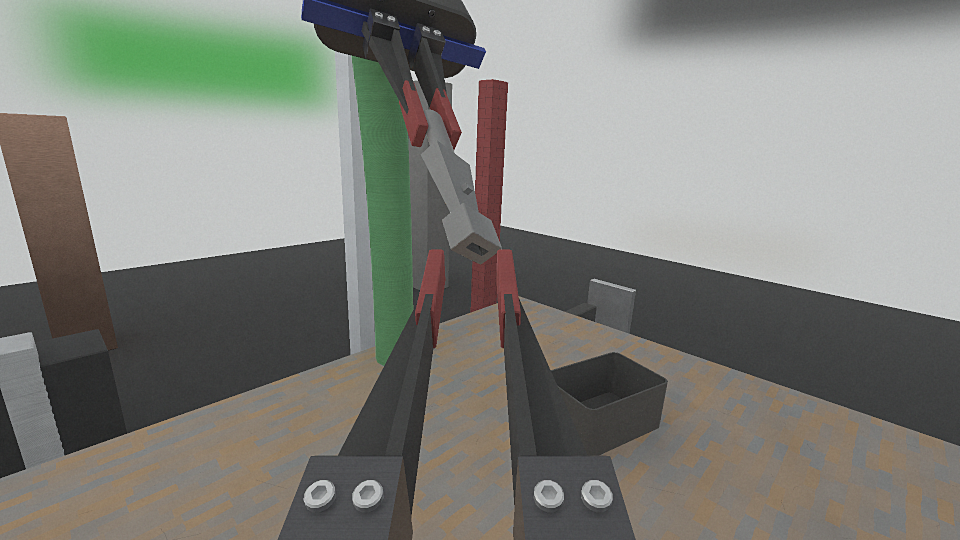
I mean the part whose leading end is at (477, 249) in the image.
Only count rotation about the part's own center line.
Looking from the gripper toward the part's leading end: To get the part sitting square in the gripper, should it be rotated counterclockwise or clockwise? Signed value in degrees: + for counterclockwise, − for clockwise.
-27
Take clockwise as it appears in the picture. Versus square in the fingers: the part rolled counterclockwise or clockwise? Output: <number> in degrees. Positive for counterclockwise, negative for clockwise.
-27
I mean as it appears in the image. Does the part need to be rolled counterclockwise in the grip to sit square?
Yes
